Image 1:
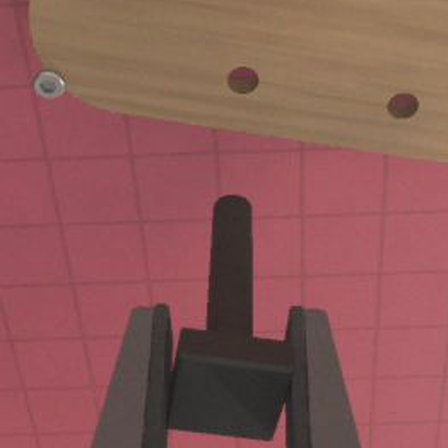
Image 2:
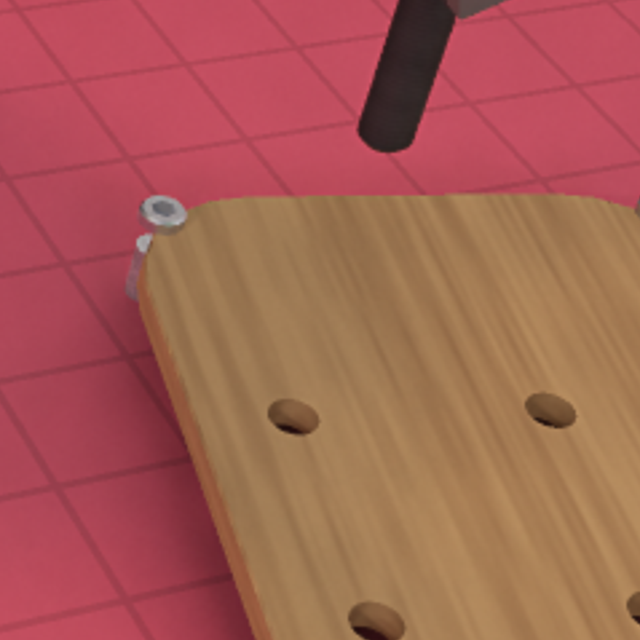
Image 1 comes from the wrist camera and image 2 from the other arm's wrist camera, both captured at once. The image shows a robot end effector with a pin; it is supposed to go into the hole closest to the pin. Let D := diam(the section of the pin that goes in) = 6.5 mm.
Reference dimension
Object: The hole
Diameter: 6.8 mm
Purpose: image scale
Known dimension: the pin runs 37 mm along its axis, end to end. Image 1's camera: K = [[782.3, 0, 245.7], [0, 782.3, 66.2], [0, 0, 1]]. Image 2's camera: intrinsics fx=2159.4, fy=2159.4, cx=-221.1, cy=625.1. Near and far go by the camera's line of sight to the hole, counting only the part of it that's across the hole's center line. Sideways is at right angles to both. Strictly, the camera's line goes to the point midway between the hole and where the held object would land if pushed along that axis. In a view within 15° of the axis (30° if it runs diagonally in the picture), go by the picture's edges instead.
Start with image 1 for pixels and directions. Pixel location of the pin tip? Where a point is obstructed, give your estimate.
(232, 206)
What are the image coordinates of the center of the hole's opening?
(243, 80)
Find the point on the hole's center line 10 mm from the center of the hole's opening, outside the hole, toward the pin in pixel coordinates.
(243, 105)
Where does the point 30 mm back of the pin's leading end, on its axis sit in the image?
(228, 353)
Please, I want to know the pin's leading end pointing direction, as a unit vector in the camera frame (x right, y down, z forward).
[0.00, -0.50, 0.87]
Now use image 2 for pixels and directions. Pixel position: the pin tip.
(382, 140)
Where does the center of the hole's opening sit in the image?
(293, 416)
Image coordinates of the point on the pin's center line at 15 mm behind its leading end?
(421, 27)
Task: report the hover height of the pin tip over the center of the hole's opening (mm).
41.8 mm
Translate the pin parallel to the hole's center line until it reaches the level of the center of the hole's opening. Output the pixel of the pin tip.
(288, 407)
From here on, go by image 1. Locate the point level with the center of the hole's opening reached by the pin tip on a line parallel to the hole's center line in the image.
(234, 80)
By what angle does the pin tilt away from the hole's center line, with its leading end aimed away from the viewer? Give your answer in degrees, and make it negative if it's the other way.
-1
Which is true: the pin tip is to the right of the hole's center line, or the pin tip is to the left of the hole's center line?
left
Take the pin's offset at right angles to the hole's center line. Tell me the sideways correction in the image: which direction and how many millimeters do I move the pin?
Right, 1.7 mm
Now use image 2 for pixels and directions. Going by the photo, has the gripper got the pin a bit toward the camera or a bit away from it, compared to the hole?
A bit away from the camera, 1.4 mm.
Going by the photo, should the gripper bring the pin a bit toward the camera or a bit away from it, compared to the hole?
A bit toward the camera, 1.4 mm.
